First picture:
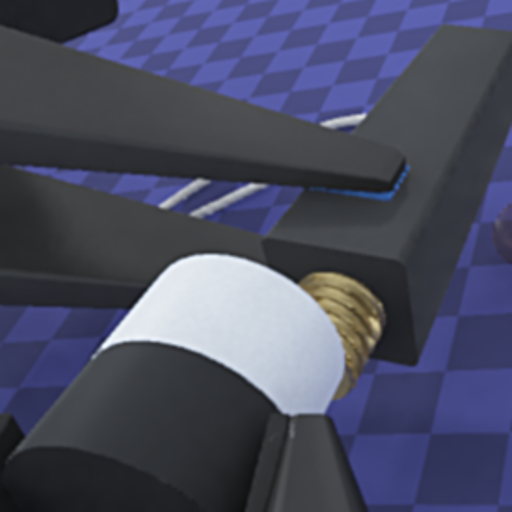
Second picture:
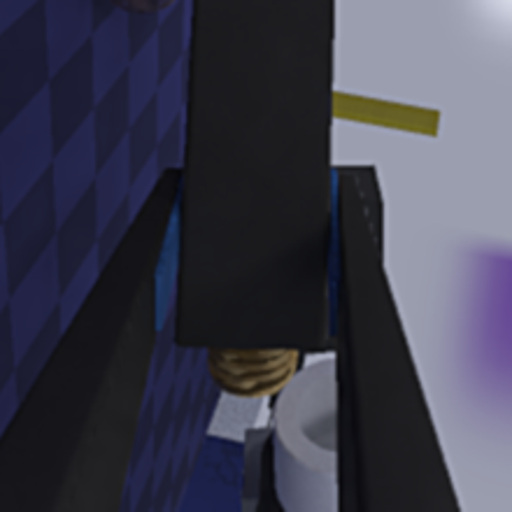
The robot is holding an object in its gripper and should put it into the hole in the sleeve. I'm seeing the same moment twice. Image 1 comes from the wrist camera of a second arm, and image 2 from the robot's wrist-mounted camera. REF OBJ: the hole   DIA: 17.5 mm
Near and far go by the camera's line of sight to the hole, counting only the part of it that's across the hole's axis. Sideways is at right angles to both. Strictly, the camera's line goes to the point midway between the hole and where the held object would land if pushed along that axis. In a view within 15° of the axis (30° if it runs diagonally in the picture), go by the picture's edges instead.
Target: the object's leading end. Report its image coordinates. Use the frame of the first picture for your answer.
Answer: (305,369)
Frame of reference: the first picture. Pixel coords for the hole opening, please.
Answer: (250,334)
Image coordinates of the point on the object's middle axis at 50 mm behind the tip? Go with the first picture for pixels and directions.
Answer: (414,182)
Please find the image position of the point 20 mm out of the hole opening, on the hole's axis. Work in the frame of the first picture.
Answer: (308,245)
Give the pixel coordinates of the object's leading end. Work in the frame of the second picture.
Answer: (252,367)
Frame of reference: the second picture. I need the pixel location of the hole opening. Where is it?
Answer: (344,410)
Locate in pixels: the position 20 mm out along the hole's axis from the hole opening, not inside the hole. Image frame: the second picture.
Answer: (344,324)
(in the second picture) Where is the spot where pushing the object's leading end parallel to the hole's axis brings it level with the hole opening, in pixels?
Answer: (254,410)
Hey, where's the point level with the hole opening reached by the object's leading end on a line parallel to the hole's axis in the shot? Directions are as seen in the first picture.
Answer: (278,418)
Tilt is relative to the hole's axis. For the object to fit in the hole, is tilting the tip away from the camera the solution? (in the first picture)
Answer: No
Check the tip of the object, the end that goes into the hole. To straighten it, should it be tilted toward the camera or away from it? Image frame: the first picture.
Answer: Toward the camera
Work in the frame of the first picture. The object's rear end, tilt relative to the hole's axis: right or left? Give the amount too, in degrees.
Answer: Right, 0.8 degrees
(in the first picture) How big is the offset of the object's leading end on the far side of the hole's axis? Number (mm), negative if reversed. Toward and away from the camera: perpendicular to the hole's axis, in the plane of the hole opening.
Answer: 14
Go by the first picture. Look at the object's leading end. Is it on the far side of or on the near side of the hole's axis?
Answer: Far side
